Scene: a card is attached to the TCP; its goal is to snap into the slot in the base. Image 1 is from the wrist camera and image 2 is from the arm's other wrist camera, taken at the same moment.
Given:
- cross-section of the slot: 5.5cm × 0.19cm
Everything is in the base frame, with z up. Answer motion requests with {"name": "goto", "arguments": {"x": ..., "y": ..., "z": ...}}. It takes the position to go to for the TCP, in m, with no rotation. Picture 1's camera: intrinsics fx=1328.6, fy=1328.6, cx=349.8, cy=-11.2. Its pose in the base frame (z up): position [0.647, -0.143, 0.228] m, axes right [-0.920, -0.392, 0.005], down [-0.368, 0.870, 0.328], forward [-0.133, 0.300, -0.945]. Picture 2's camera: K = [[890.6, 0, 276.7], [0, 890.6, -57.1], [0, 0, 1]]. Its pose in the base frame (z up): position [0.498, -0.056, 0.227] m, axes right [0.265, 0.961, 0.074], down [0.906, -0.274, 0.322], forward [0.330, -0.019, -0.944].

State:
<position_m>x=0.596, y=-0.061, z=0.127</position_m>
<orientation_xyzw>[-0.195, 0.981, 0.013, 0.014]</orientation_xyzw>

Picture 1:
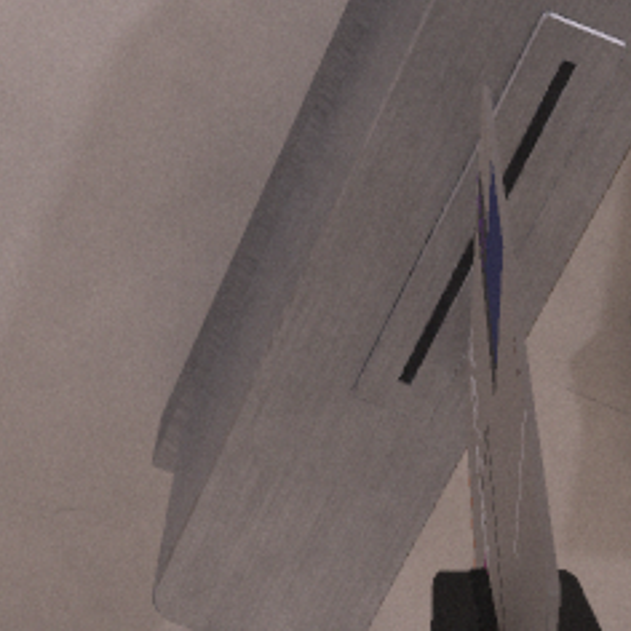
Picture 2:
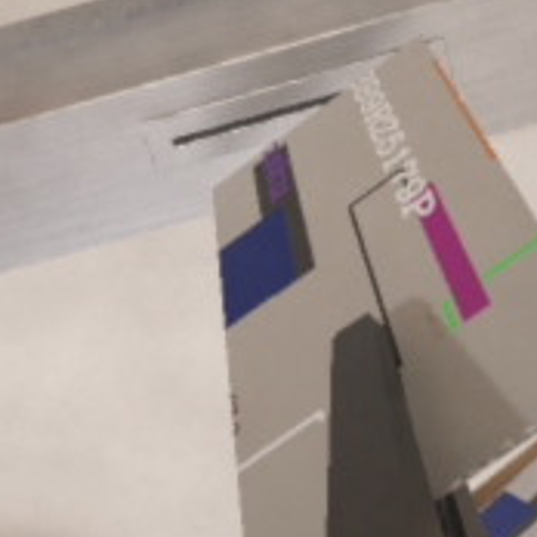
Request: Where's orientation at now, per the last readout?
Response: [-0.195, 0.981, 0.013, 0.014]
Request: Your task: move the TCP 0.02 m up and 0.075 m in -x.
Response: {"name": "goto", "arguments": {"x": 0.521, "y": -0.061, "z": 0.147}}
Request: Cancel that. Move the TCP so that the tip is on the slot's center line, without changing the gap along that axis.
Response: {"name": "goto", "arguments": {"x": 0.596, "y": -0.064, "z": 0.127}}
